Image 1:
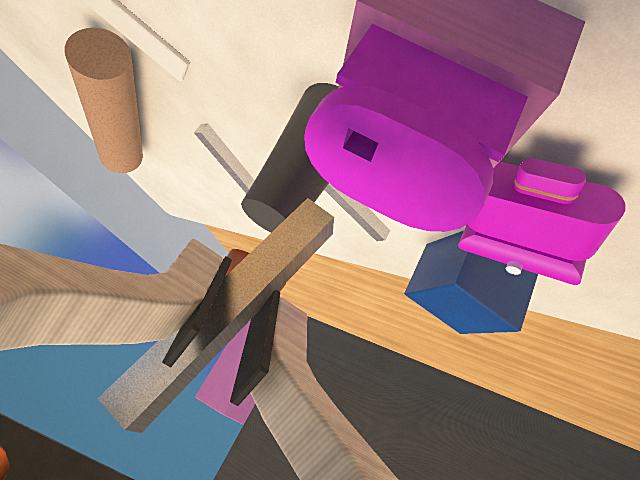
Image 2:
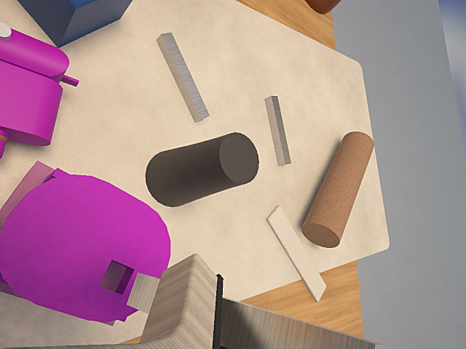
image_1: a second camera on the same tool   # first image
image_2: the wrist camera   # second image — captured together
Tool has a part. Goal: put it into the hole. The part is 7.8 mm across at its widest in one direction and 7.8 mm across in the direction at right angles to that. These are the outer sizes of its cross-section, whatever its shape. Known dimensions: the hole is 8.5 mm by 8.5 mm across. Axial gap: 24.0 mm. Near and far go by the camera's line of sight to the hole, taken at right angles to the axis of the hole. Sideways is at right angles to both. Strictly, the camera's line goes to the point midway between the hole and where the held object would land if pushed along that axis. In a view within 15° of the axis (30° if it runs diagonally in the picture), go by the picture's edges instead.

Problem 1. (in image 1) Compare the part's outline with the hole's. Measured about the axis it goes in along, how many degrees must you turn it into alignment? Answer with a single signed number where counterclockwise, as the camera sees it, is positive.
-8 degrees

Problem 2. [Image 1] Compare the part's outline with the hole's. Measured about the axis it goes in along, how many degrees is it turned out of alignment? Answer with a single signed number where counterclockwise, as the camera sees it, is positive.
+8 degrees

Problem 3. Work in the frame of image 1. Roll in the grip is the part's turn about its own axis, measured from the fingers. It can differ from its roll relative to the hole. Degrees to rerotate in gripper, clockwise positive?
+28°

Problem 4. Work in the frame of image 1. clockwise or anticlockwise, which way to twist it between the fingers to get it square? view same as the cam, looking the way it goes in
clockwise

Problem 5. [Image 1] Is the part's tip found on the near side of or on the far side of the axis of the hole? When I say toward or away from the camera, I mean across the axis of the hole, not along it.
near side

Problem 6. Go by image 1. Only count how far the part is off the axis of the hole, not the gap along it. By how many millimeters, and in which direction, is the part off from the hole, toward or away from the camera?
1.6 mm toward the camera
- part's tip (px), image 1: (320, 216)
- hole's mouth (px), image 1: (359, 145)
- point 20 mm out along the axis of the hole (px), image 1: (324, 204)
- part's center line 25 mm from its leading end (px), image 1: (243, 293)
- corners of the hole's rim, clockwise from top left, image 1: (348, 127), (378, 143), (370, 162), (342, 148)
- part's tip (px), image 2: (144, 290)
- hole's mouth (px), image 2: (117, 277)
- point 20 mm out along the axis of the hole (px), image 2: (143, 284)
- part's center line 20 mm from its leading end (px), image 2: (199, 310)
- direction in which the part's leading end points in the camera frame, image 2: [-0.78, 0.03, 0.63]
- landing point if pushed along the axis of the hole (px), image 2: (112, 280)
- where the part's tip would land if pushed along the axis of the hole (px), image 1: (364, 143)

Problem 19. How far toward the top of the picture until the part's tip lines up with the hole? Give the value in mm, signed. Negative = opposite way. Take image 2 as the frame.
1.4

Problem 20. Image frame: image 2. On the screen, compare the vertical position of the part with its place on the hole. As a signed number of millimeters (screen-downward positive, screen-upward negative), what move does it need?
-1.4 mm

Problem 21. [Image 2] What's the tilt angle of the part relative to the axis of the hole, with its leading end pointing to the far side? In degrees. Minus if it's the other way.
-13

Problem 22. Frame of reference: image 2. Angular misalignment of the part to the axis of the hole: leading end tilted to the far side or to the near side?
near side
